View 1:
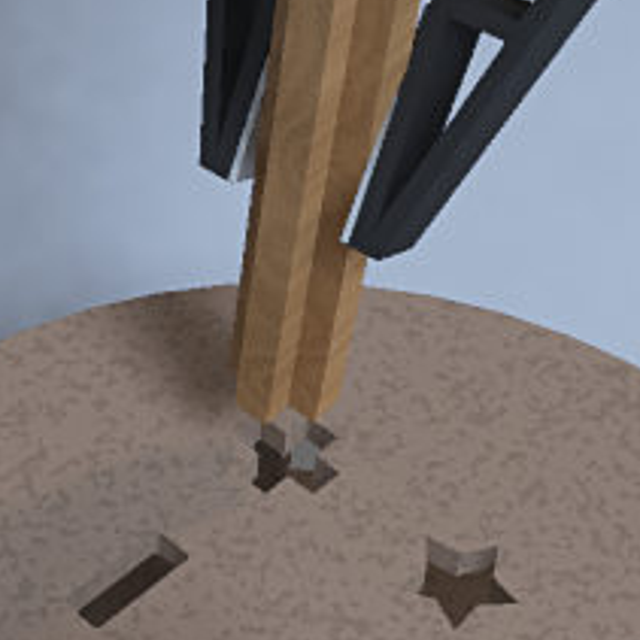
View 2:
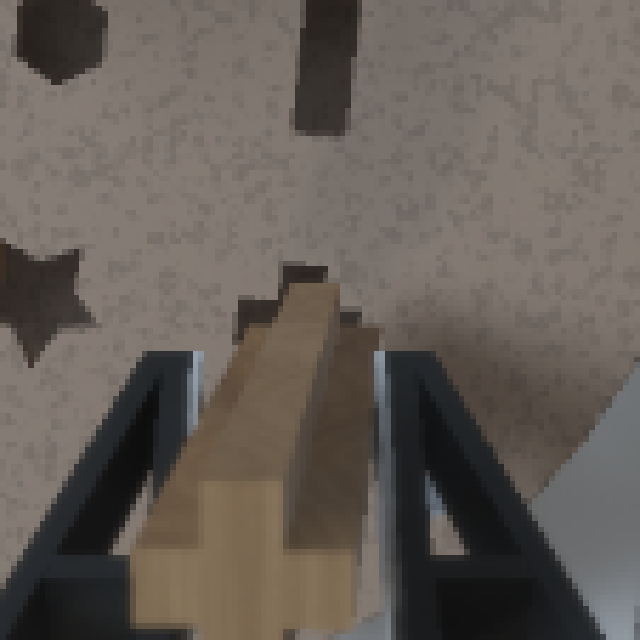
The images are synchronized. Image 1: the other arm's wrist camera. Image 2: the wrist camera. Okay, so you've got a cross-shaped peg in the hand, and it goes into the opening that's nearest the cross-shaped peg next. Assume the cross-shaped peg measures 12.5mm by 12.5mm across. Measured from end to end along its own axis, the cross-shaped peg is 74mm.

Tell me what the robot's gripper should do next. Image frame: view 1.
Swing the cross-shaped peg's back end 3° left and 3° to the far side, pivoting on its tip. Turn it 6° clockwise, as seen from its back end. Shift the cross-shaped peg 1.2 mm right and 0.9 mm to the near side. Then slide it straight in.
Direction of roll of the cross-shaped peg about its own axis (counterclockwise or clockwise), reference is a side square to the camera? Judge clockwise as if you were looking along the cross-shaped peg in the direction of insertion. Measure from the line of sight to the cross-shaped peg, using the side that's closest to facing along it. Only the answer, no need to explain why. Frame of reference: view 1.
clockwise
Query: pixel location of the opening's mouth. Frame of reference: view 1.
[287, 454]
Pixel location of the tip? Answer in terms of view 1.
[283, 383]
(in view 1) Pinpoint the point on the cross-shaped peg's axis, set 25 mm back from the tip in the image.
[309, 227]
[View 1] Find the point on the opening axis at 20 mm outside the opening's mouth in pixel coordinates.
[298, 335]
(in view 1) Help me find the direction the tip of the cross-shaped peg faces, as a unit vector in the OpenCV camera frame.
[-0.04, 0.57, 0.82]
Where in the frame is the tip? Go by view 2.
[315, 349]
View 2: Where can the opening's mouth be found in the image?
[298, 327]
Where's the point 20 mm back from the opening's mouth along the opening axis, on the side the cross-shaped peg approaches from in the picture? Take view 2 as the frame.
[299, 367]
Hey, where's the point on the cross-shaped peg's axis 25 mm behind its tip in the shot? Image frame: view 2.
[298, 405]
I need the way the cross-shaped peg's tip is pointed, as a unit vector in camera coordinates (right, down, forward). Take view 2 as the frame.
[0.07, -0.14, 0.99]
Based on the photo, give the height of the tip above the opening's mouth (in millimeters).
11.1
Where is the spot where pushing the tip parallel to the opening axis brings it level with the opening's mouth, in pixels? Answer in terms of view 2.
[314, 328]
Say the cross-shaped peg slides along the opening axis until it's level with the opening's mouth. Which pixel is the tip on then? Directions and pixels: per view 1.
[277, 447]
